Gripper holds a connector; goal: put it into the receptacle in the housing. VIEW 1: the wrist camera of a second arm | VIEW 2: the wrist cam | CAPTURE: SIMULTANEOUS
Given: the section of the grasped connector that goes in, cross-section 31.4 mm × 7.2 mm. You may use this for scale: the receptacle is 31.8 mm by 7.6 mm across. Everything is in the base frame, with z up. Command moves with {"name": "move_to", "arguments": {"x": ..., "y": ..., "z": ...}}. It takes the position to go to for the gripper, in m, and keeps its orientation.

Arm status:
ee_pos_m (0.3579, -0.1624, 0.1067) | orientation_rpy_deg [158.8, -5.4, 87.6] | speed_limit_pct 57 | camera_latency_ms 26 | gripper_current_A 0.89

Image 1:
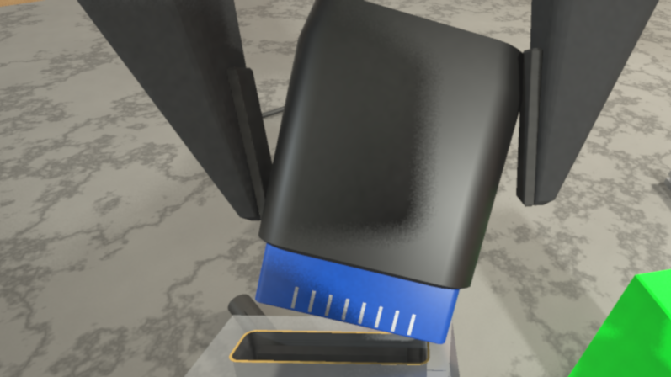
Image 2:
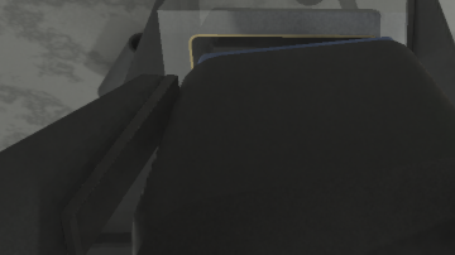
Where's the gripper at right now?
(0.3579, -0.1624, 0.1067)
